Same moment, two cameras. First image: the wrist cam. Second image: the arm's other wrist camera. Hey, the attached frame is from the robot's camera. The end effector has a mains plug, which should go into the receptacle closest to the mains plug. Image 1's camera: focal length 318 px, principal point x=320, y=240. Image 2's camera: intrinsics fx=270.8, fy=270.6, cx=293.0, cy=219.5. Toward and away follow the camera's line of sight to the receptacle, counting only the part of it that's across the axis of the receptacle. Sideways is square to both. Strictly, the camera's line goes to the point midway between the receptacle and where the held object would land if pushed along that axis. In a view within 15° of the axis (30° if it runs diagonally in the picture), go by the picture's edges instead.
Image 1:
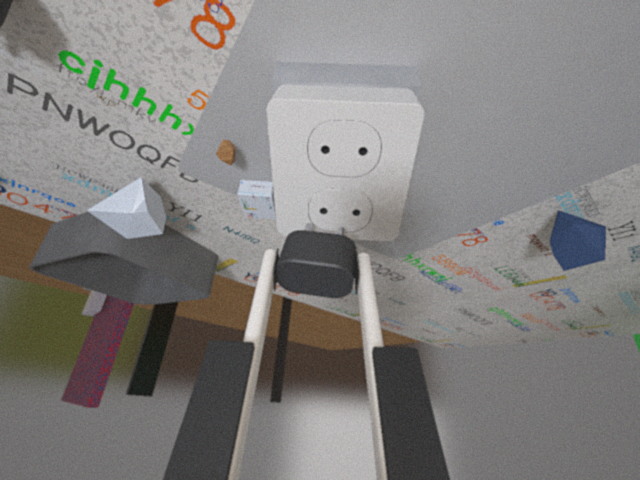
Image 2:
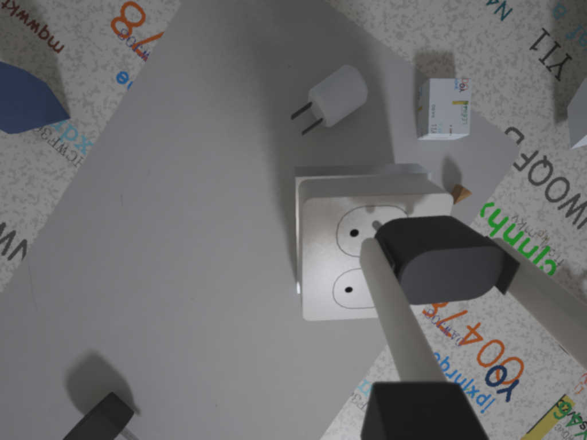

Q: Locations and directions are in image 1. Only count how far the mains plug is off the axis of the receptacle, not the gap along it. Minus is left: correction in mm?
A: 8.0 mm

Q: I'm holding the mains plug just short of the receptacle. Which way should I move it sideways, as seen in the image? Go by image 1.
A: Right.

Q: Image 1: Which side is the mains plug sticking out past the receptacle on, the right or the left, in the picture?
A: left

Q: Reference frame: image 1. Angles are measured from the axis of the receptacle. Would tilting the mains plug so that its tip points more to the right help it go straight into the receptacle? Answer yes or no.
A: no

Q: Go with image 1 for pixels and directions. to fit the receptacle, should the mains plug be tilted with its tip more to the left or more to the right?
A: left

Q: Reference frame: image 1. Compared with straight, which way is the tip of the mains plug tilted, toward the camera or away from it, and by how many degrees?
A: Toward the camera, 2°

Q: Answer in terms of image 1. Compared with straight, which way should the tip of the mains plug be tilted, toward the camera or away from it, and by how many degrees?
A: Away from the camera, 2°

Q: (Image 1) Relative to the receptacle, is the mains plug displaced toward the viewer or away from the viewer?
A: Away from the viewer
